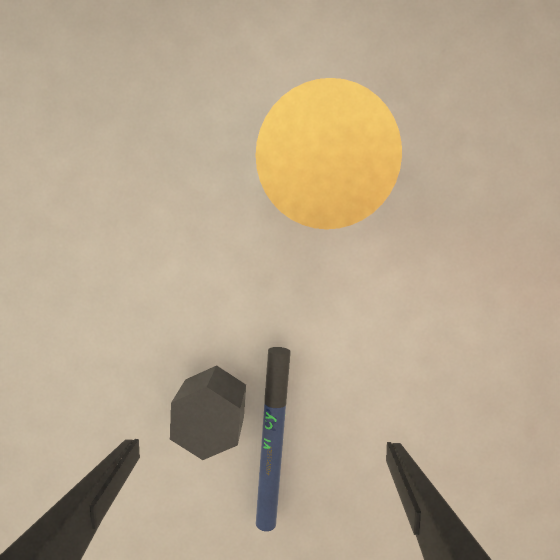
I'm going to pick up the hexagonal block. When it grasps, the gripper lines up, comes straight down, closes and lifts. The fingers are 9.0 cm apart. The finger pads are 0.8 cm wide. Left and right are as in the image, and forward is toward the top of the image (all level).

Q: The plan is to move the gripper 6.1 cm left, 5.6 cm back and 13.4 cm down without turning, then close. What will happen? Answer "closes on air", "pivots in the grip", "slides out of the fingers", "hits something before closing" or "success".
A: success
